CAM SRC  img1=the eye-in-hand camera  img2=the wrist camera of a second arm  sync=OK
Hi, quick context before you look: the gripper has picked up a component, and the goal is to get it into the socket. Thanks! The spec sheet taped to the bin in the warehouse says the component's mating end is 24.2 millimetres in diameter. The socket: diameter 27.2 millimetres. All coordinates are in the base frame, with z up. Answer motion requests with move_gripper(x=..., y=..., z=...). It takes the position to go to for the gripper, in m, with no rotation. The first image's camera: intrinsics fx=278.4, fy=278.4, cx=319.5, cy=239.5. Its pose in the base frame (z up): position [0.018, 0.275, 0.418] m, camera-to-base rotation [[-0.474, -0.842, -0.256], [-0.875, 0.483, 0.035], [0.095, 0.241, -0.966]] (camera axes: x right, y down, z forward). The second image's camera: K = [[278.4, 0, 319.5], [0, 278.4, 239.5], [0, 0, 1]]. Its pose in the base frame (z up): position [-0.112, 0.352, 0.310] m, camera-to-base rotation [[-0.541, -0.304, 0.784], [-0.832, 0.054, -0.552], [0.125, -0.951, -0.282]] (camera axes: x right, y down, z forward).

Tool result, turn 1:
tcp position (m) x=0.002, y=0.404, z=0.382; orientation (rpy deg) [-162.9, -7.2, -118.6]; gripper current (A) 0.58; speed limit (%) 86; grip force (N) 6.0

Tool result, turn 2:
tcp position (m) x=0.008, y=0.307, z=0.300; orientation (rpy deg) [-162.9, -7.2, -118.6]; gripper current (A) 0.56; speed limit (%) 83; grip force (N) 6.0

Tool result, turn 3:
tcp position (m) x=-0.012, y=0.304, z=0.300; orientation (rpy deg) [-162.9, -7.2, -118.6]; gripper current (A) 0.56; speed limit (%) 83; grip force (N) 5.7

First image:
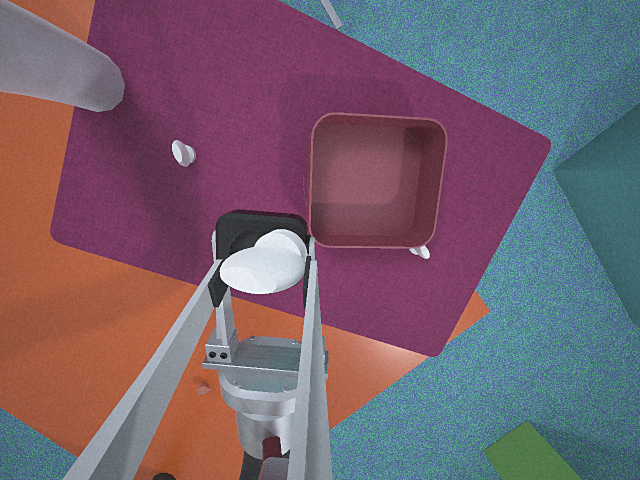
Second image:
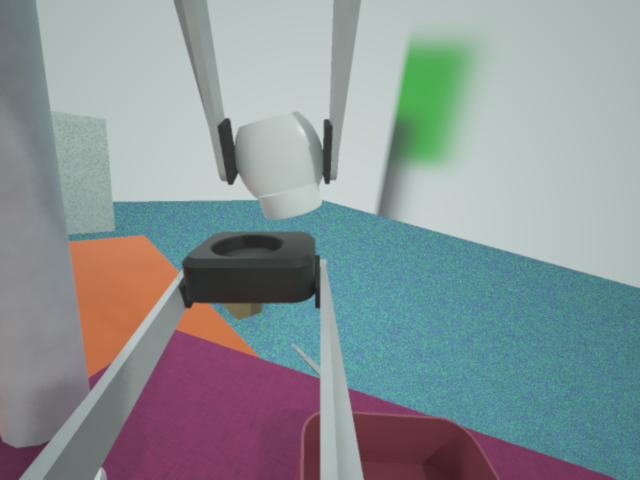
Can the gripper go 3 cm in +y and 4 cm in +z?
move_gripper(x=-0.012, y=0.334, z=0.340)
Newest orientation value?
[-162.9, -7.2, -118.6]
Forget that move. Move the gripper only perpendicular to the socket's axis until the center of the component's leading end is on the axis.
move_gripper(x=-0.008, y=0.323, z=0.298)
